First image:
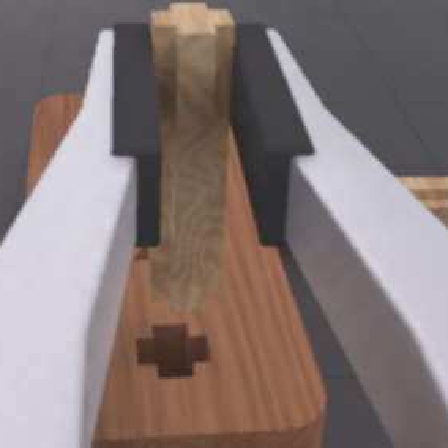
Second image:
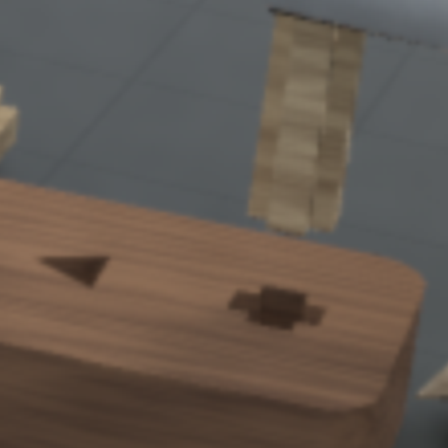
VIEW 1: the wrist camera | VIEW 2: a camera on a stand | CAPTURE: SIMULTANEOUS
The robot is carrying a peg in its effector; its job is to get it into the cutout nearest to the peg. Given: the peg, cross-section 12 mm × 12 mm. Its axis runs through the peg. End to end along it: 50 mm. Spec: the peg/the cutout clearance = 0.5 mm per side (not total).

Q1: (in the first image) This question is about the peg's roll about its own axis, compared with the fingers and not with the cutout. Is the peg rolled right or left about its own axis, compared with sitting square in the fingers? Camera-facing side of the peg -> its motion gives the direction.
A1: Right

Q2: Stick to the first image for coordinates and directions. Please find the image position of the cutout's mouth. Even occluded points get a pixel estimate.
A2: [173, 350]

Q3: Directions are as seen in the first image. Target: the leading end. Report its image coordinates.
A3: [183, 289]

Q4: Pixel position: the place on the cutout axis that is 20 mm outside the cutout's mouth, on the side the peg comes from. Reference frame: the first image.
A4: [175, 256]

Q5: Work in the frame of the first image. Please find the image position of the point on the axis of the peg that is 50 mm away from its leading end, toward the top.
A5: [192, 19]

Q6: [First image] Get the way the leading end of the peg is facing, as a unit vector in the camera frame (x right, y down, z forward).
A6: [-0.01, 0.93, 0.37]

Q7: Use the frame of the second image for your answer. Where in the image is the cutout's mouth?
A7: [277, 308]

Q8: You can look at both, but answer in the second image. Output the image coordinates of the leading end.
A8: [293, 217]

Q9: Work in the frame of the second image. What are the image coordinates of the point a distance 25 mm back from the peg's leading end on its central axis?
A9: [317, 50]

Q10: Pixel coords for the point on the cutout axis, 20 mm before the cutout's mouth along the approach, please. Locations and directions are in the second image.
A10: [296, 177]

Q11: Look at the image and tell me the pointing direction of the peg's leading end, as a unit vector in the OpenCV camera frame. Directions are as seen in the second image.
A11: [-0.14, 0.91, 0.39]

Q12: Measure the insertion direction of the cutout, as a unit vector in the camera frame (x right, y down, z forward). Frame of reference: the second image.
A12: [-0.14, 0.91, 0.39]

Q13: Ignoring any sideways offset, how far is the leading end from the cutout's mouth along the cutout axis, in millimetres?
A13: 13.3 mm

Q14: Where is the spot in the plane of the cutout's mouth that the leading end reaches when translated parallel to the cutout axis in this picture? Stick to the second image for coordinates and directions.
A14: [280, 304]

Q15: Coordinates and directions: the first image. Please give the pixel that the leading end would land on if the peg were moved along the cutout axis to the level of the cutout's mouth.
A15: [181, 350]

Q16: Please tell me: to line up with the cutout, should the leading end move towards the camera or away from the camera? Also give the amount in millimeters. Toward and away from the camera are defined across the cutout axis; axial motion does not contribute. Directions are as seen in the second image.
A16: Towards, 1.5 mm

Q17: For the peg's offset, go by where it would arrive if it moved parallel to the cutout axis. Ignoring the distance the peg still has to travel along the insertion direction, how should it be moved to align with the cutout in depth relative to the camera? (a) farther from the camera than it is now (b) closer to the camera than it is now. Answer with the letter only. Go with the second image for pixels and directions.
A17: b

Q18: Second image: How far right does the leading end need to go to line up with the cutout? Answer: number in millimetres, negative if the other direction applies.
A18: -0.3

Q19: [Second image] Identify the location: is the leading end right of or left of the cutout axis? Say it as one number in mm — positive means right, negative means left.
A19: 0.3
